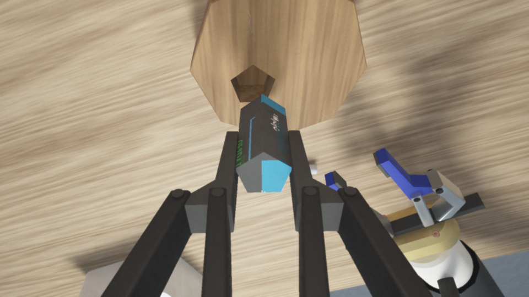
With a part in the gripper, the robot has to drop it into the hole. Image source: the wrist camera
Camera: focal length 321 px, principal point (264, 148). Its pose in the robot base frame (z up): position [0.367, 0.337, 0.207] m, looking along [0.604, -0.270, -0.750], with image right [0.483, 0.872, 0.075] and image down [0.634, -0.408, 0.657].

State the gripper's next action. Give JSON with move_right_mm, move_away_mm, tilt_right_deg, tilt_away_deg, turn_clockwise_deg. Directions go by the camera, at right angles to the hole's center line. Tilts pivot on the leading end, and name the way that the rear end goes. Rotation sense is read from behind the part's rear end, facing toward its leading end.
{"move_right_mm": -3.9, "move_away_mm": -11.5, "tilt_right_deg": 3, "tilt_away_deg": 4, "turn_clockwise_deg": 1}
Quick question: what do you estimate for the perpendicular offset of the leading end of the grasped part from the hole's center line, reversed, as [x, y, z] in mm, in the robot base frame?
[-12.1, 1.2, 0.0]
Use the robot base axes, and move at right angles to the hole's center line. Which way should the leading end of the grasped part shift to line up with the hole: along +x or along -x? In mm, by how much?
-x, 12 mm
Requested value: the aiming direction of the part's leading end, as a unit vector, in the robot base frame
[0.09, 0.02, -1.00]
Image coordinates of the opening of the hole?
(253, 86)
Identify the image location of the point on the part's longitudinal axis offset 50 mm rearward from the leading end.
(263, 171)
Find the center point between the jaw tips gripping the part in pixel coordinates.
(263, 144)
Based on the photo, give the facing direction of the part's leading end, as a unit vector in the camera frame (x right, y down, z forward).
[-0.01, -0.61, 0.79]
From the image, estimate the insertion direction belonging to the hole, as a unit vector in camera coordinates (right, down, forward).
[-0.08, -0.66, 0.75]
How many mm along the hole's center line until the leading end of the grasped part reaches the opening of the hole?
14 mm
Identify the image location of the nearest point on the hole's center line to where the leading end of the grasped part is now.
(254, 98)
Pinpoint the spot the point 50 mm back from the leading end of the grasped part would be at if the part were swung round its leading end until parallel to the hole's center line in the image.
(270, 176)
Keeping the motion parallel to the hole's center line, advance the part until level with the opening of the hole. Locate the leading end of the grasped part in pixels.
(261, 101)
